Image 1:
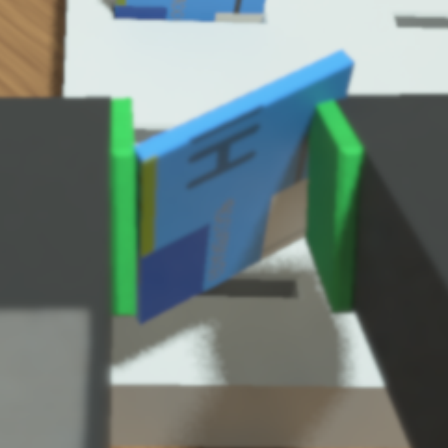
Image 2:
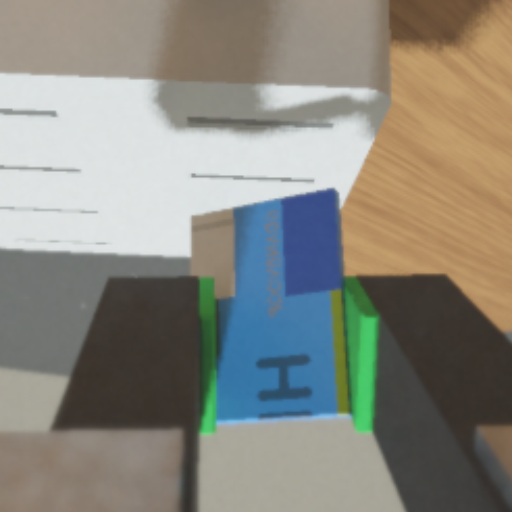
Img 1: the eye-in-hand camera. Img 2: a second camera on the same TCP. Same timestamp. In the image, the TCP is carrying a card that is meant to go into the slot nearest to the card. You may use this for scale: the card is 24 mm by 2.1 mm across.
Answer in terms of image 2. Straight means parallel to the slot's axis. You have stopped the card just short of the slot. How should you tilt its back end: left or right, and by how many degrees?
Left, 3.2°
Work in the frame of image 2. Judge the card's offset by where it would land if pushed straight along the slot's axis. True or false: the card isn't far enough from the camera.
True
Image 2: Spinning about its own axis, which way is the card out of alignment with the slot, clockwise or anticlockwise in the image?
It's out anticlockwise.
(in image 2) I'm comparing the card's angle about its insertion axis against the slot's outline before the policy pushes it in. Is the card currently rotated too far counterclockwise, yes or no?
Yes.
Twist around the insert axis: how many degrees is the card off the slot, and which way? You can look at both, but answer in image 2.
29.1°, counterclockwise
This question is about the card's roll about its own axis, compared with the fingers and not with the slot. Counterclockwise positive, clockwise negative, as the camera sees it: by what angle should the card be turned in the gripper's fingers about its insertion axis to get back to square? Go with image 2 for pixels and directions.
-29.1°
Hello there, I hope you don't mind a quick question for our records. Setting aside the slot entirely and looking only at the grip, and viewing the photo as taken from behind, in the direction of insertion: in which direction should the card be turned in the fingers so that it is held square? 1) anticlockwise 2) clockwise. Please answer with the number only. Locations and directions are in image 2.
2
